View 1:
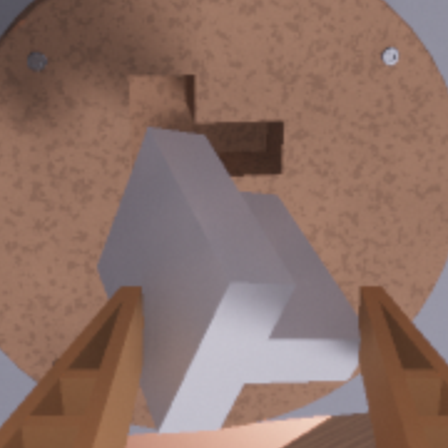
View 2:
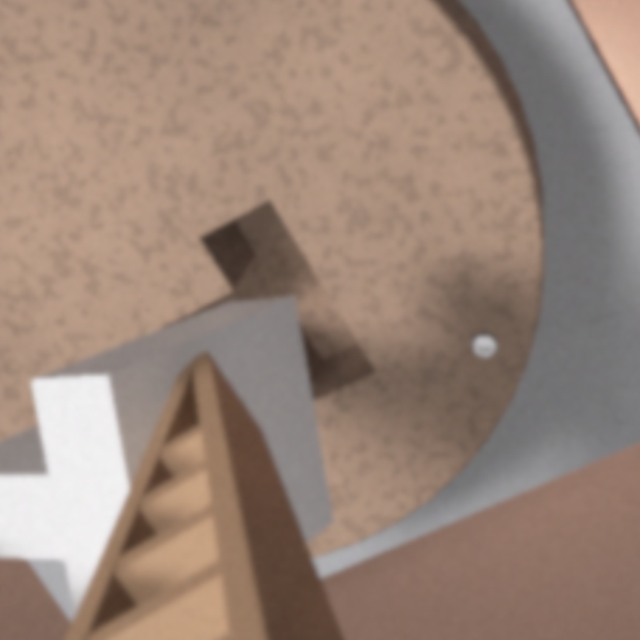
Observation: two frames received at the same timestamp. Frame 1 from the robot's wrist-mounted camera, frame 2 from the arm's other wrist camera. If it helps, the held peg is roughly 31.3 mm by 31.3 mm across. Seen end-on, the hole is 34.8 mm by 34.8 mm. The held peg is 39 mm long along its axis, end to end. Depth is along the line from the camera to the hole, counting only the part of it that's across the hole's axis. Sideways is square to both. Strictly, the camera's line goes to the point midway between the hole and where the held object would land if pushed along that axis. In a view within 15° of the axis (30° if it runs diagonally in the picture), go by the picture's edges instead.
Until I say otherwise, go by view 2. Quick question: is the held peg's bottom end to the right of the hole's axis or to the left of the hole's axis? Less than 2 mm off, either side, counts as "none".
Right

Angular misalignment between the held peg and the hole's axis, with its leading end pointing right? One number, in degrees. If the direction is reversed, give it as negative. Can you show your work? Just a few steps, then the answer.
Leading end at [219, 413]
30 mm back along its center line: [79, 487]
If it were straight, that would be at [155, 534]
The difference has a component of 89.3 px left
At about 8.43 px/mm, that's 89.3 / 8.43 = 10.6 mm
Its back end leans asin(10.6 / 30) = 21° that way, so its leading end points right
Final answer: 21

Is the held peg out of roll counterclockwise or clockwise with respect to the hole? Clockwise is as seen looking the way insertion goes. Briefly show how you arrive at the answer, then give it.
Across its leading end, its midline runs from [200, 304] to [239, 520]
Matched to the hole, that would run from [175, 311] to [264, 515]
So it's rolled about 17° clockwise
Final answer: Clockwise

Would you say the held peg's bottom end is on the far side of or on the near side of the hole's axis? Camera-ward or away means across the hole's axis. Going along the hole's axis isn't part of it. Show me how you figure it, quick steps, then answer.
View 2: leading end at [219, 413], hole at [238, 330]
View 1: leading end at [198, 207], hole at [208, 150]
Let g be the gap along the axis, d the offset away from view 2's camera, and s the offset to the right in view 2
s ≈ 3.7 mm
In view 2 it looks 11.3 mm out along the axis: 0.47 g + 0.88 d - 0.02 s = 11.3
In view 1 it looks -6.1 mm across the axis (right is positive): 0.99 d - 0.14 s = -6.1
Solving: g = 34.8 mm, d = -5.6 mm
Final answer: Near side
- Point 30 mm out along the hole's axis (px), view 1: [229, 198]
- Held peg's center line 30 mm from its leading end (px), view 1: [258, 319]
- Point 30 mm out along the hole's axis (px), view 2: [189, 414]
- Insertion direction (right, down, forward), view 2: [0.15, -0.29, 0.94]
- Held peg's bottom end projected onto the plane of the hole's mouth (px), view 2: [271, 314]
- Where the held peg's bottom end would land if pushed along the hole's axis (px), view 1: [178, 150]
